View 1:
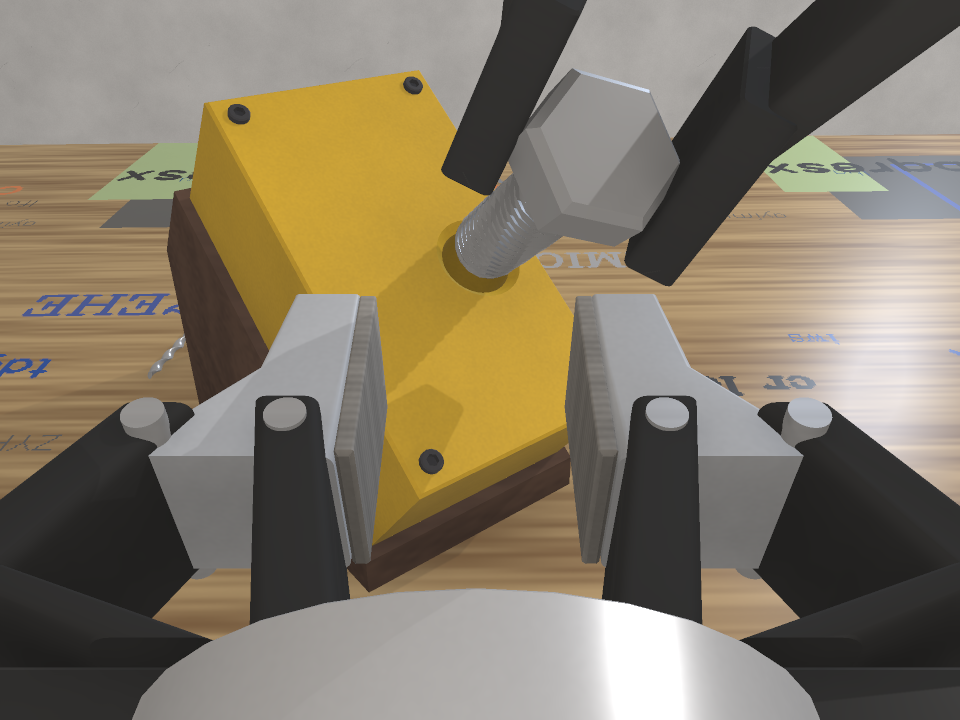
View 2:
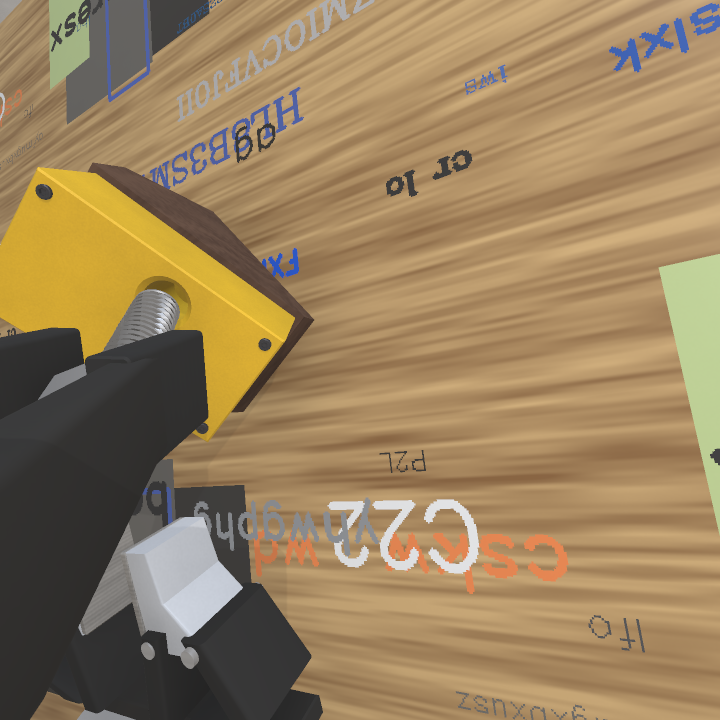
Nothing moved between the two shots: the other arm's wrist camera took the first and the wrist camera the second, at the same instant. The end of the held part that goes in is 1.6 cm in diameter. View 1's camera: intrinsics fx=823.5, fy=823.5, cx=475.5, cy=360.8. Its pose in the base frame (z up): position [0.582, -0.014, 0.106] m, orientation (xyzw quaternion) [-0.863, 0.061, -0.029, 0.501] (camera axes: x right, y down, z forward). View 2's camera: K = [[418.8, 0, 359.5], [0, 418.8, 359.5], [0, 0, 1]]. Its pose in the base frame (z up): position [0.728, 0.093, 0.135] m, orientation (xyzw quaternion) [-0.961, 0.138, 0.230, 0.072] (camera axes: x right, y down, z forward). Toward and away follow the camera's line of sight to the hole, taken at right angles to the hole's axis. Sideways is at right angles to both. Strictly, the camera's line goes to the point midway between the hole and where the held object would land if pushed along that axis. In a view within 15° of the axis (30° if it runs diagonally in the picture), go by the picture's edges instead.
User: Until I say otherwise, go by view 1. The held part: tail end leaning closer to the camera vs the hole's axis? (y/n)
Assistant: yes
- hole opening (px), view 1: (478, 257)
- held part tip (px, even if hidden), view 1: (486, 245)
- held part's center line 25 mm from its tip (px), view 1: (530, 210)
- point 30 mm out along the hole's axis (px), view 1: (535, 175)
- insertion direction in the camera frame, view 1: [-0.37, 0.44, 0.81]
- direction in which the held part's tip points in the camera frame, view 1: [-0.34, 0.15, 0.93]
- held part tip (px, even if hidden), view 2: (157, 307)
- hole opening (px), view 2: (163, 303)
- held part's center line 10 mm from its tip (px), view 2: (149, 322)
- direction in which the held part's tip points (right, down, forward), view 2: [-0.11, -0.62, 0.77]
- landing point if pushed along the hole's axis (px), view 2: (162, 304)
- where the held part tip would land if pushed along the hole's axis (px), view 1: (478, 257)
